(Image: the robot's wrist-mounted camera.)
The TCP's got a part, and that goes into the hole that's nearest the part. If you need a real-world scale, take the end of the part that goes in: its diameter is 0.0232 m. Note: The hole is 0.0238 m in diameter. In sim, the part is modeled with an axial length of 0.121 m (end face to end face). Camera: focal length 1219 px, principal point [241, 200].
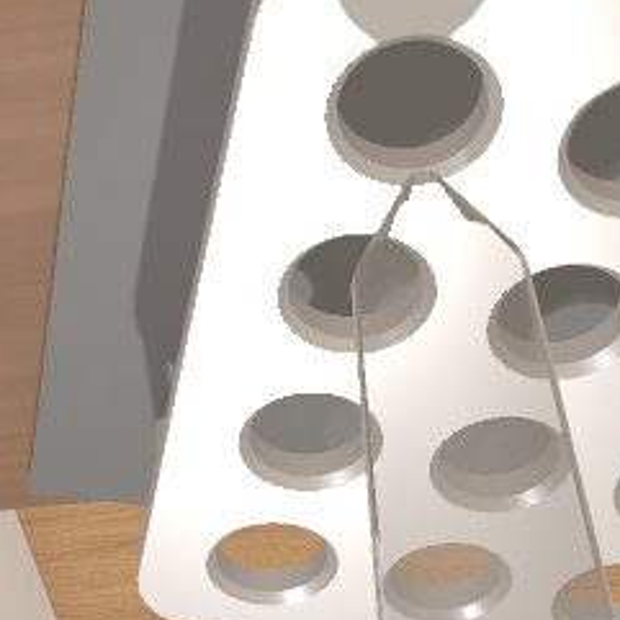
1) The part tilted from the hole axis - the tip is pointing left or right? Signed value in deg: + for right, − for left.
+2
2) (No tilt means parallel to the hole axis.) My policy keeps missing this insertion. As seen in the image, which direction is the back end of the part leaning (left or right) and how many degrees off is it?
Left, 2 degrees
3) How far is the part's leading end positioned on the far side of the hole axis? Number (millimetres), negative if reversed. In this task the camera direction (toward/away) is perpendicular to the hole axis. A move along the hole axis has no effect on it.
+0.4
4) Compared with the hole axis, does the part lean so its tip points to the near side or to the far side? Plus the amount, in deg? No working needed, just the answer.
near side, 3°
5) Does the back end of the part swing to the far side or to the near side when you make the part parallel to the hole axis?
near side
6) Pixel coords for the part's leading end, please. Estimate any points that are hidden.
[423, 186]
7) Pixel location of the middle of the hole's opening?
[413, 113]
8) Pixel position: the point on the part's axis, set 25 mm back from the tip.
[443, 309]
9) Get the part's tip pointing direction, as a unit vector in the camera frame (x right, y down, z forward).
[0.01, -0.64, 0.77]
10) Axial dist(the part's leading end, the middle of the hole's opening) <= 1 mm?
no
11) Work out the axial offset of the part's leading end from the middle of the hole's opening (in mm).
18.4 mm
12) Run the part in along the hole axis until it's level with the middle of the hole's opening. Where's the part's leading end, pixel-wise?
[408, 116]
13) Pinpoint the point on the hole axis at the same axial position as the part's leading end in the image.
[429, 183]
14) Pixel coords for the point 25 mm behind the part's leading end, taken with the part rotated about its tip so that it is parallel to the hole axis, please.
[448, 301]
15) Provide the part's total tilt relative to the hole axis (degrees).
3°
